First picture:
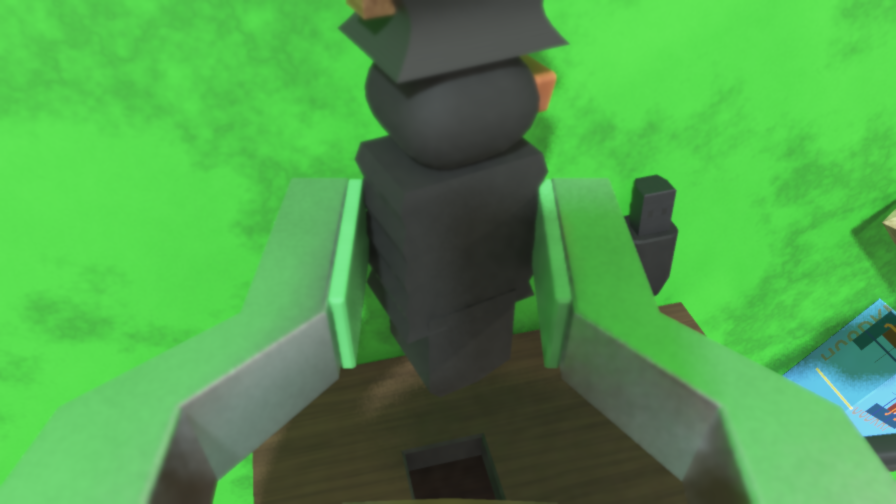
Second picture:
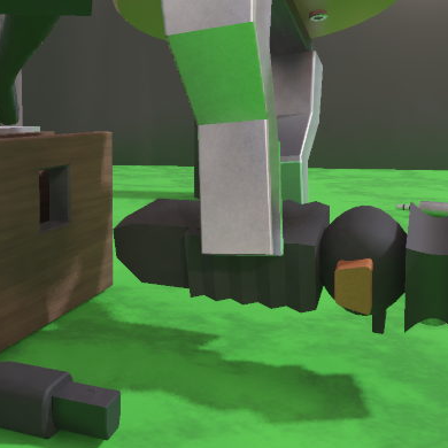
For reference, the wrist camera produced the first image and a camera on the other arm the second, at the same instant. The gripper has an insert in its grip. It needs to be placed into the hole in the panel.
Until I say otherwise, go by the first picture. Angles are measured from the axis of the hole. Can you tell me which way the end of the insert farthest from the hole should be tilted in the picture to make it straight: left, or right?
Left
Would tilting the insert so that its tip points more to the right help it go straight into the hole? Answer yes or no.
yes
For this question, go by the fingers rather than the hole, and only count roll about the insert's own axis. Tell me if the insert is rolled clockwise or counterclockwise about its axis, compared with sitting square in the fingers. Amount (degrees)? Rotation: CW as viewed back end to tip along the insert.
Counterclockwise, 28 degrees
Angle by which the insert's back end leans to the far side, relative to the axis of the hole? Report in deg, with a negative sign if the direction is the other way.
0
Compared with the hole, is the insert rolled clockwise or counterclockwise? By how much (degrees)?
Counterclockwise, 15 degrees
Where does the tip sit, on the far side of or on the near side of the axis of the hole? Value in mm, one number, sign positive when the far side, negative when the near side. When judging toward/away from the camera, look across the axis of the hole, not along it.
10.1
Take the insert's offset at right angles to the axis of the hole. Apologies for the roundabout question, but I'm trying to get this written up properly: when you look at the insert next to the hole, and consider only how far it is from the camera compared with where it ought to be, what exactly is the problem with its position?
It's too far from the camera
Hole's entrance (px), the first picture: (453, 478)
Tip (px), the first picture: (448, 374)
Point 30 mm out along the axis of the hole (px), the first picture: (450, 389)
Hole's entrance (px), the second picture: (55, 197)
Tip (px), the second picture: (120, 236)
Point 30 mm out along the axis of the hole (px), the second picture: (147, 203)
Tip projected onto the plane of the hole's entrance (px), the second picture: (53, 230)
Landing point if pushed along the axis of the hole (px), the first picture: (450, 439)
